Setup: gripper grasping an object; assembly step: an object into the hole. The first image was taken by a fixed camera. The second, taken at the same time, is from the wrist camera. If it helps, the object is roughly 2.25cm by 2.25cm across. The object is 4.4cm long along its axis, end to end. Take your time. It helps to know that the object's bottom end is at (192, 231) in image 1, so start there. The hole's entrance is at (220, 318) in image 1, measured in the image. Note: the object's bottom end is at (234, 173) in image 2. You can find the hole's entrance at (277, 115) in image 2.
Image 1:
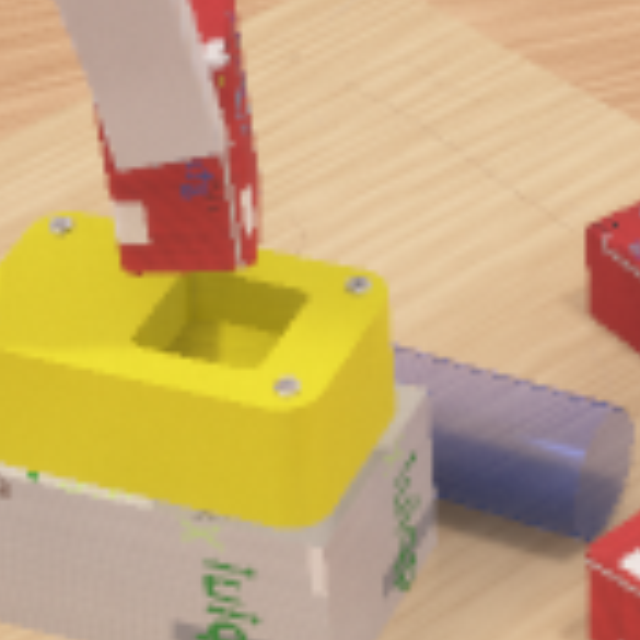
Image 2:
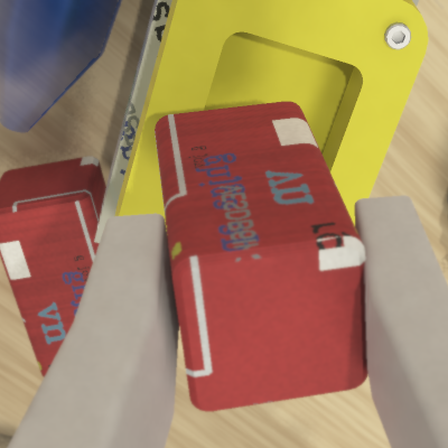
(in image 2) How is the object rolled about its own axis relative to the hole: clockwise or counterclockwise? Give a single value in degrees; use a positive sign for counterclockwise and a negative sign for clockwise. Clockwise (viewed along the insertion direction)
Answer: 21.8
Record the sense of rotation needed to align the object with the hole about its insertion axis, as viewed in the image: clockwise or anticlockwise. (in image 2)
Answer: clockwise
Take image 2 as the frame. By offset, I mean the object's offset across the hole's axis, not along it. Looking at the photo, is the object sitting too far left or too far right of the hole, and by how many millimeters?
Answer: Too far left, 7.7 mm
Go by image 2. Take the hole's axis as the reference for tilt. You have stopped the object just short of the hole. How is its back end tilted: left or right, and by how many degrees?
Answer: Right, 5.5°
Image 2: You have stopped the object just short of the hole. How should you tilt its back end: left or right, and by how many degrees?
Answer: Left, 5.5°
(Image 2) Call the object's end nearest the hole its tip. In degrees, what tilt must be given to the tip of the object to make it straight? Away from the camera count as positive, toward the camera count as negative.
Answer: +1.8°
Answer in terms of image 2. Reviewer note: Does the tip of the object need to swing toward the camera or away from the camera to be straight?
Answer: The tip needs to swing 1.8° away from the camera.
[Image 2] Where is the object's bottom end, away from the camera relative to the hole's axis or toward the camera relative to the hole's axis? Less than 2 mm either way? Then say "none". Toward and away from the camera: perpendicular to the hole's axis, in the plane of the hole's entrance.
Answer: Away
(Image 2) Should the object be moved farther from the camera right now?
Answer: No
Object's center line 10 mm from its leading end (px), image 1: (185, 185)
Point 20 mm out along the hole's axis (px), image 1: (211, 220)
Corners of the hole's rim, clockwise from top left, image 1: (186, 265), (314, 292), (256, 373), (125, 345)
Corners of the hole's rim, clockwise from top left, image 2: (228, 26), (368, 69), (321, 195), (188, 159)
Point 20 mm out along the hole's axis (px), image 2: (284, 164)
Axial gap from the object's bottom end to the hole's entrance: 12.5 mm
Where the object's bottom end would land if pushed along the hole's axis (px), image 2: (233, 142)
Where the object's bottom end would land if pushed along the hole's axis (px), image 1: (198, 291)
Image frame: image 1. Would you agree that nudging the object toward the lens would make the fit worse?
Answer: No
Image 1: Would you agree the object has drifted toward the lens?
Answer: No
